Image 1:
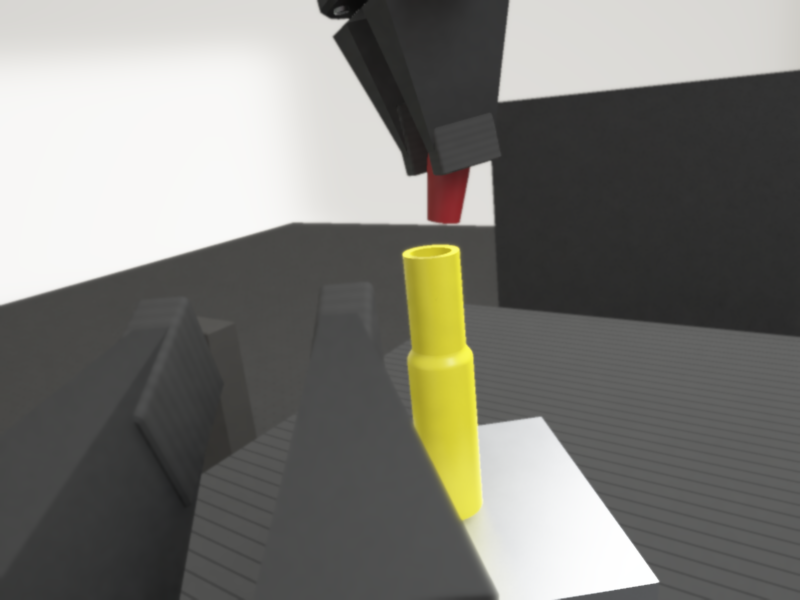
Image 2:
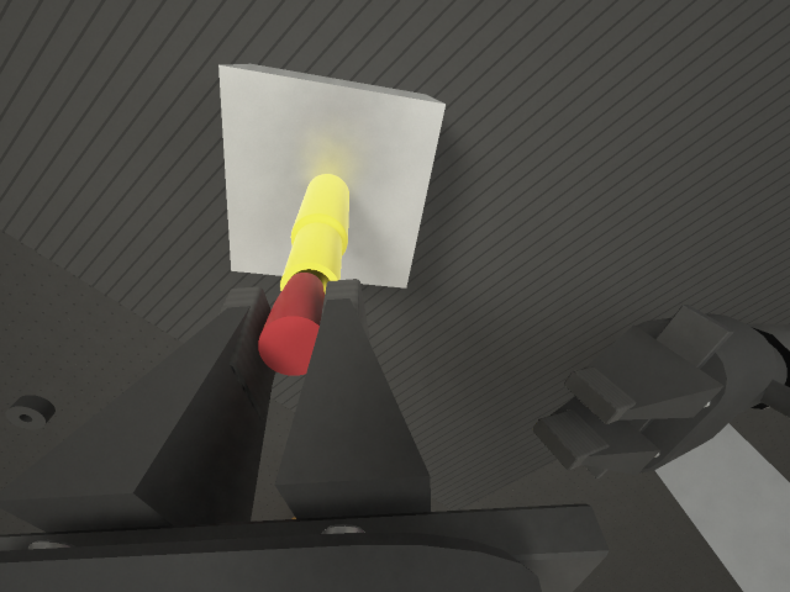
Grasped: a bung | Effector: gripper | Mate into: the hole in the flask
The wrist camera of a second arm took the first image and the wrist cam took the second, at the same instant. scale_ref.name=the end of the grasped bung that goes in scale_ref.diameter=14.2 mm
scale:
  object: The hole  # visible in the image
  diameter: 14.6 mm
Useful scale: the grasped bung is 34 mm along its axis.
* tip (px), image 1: (443, 220)
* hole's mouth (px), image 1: (430, 251)
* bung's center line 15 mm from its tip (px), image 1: (447, 176)
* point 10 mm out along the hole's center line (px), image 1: (428, 222)
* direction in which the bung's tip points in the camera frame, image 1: [-0.08, 0.95, 0.31]
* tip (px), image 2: (304, 290)
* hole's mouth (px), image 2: (310, 288)
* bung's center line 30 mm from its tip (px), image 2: (295, 339)
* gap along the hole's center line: 10.0 mm
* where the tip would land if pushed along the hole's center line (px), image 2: (308, 274)
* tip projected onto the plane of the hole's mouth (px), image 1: (445, 249)
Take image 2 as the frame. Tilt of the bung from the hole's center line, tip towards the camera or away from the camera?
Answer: away
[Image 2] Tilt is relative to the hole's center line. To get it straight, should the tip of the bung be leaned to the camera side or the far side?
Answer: Lean it 10° to the camera side.
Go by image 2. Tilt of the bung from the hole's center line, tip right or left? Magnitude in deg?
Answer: left, 1°
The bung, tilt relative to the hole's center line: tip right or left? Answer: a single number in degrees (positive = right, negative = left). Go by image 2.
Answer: -1
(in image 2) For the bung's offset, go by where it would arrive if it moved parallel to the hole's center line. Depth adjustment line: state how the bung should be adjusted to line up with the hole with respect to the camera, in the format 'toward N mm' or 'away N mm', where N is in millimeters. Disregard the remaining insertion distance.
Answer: away 5.2 mm
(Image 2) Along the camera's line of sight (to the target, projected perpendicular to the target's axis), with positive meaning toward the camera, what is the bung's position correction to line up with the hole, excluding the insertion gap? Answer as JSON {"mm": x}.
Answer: {"mm": -5.2}
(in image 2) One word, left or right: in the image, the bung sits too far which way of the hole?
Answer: left
